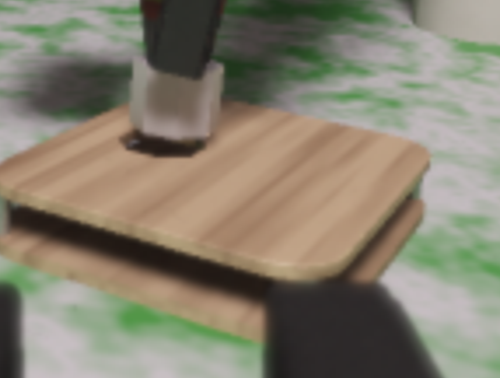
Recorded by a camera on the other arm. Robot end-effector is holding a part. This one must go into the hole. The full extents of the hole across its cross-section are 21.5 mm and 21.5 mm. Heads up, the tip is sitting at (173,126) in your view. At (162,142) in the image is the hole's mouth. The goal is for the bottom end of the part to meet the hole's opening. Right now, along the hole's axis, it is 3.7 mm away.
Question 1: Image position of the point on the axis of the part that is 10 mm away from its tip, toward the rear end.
(176,88)

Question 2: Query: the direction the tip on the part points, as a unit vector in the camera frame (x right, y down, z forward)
[-0.08, 0.99, 0.13]

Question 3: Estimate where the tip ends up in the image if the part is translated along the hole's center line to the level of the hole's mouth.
(172,140)

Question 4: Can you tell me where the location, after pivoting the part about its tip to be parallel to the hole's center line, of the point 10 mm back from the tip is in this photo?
(175,89)

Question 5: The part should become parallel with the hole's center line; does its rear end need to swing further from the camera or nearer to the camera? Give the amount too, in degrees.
Nearer, 2°

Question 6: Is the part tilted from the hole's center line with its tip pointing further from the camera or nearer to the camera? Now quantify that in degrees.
Nearer, 2°

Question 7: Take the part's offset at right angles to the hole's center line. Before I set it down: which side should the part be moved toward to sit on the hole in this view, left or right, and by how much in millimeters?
Left, 2 millimeters

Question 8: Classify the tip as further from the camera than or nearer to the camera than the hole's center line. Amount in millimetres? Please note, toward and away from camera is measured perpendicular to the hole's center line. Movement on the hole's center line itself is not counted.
Hard to tell from this view: probably between 1 mm nearer and 11 mm further. I'd look again from closer, or from another side.
